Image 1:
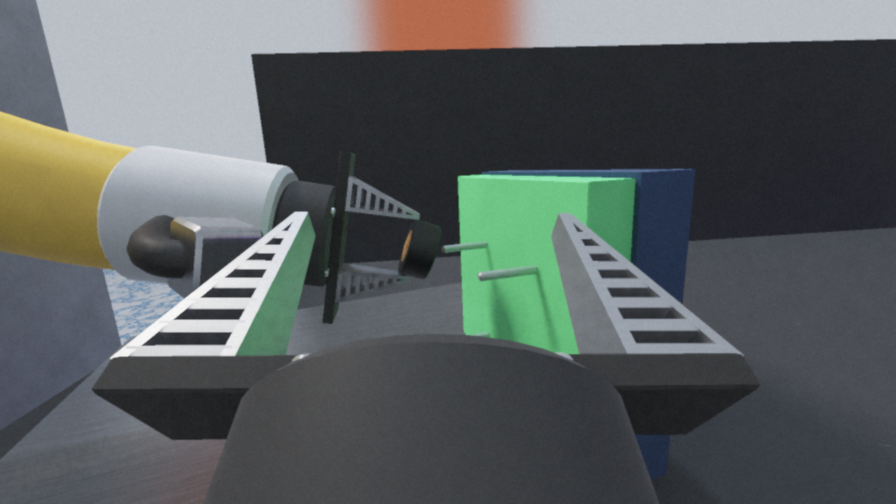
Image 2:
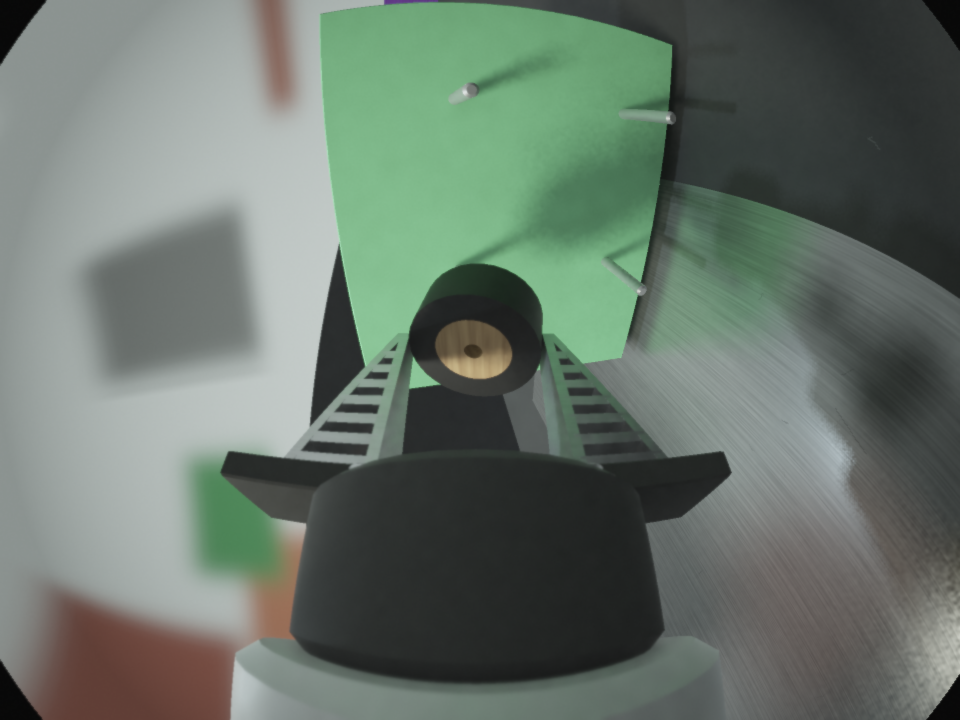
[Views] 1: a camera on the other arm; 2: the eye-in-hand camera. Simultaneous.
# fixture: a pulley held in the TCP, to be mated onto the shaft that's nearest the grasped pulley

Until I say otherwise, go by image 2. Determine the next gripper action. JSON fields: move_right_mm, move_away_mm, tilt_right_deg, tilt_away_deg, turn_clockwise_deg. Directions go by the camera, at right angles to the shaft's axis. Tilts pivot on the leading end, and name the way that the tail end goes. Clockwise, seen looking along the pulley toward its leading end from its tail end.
{"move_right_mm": -1.5, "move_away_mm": 0.0, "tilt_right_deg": 22, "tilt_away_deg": 2, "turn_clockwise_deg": 0}

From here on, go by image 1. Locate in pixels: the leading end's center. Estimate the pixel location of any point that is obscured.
[431, 253]

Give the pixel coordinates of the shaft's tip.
[442, 249]

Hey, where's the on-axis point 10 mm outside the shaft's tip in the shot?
[427, 251]

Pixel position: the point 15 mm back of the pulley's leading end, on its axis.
[408, 246]

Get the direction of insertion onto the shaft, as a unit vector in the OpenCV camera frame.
[0.96, -0.10, 0.25]

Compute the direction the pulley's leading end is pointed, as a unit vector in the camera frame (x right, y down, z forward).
[0.93, 0.29, 0.21]

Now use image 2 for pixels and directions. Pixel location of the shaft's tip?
[473, 305]

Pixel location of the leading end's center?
[483, 315]

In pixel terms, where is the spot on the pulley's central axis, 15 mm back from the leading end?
[473, 348]

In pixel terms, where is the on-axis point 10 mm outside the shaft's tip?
[480, 321]

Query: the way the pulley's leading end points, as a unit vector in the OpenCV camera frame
[0.16, -0.69, 0.71]

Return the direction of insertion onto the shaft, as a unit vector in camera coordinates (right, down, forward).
[-0.22, -0.60, 0.77]

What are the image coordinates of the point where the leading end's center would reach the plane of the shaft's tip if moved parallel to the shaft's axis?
[477, 303]

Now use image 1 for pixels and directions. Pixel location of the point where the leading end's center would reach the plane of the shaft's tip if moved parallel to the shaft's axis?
[442, 251]

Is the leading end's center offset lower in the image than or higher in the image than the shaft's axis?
lower
